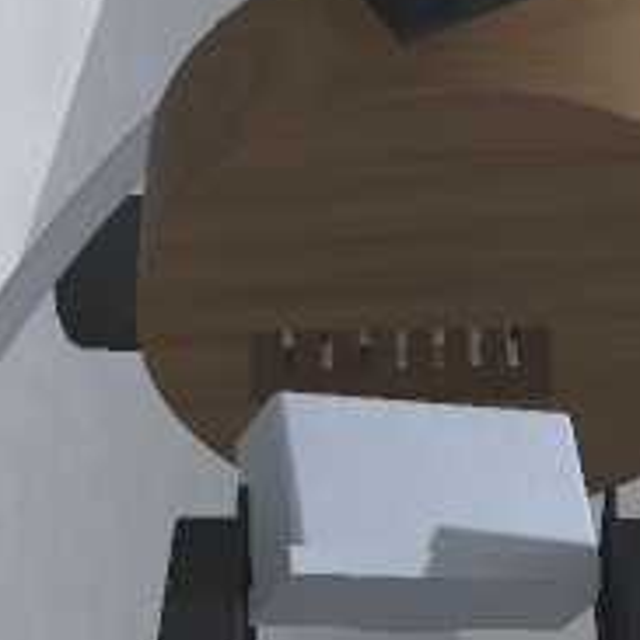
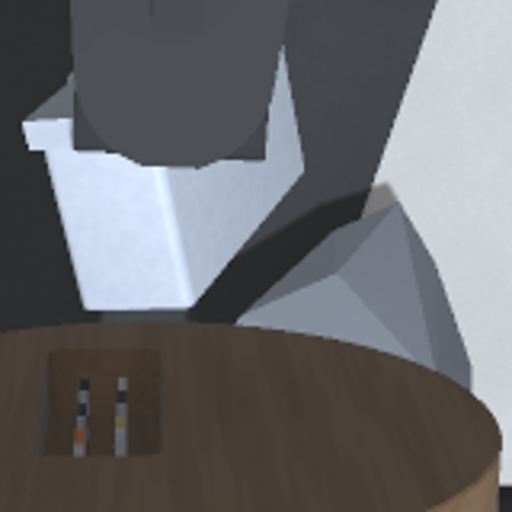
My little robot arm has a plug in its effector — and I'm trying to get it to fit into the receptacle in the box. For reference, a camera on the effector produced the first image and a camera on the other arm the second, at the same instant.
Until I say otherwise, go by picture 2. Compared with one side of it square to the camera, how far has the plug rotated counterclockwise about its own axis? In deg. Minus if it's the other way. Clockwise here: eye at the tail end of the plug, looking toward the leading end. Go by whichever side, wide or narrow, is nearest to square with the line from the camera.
-26
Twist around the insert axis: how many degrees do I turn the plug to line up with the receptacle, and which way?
24°, counterclockwise
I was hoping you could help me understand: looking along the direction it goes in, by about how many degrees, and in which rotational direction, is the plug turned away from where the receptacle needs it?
24° clockwise
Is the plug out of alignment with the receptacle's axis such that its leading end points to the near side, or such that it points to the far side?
Far side
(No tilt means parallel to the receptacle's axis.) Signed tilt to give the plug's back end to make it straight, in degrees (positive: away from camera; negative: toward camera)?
+8°
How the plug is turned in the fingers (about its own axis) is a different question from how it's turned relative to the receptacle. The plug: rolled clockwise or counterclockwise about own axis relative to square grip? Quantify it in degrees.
25° clockwise
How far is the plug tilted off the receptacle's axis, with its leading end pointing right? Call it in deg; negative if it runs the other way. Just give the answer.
12
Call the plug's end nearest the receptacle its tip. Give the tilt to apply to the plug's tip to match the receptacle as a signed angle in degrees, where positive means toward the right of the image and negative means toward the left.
-12°
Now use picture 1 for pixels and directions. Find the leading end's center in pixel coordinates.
(404, 428)
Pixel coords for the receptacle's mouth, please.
(401, 366)
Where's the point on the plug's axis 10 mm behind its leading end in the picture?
(426, 551)
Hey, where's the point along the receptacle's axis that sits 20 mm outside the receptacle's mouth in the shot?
(408, 571)
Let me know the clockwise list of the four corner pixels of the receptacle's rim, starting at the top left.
(243, 331), (559, 325), (552, 399), (251, 406)
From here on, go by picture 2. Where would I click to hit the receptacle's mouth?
(100, 398)
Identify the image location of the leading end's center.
(200, 237)
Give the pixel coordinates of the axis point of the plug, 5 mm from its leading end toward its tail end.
(186, 173)
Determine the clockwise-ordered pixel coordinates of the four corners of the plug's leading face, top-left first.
(207, 176), (308, 170), (192, 310), (80, 312)
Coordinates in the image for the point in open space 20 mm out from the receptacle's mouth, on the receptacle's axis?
(97, 130)
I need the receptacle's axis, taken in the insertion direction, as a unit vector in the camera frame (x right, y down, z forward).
[0.00, 0.92, 0.39]
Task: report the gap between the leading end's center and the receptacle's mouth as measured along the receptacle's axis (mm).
12.3
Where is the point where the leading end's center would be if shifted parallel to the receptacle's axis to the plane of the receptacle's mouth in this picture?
(198, 397)
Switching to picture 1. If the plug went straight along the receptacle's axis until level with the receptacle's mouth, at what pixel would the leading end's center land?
(400, 304)
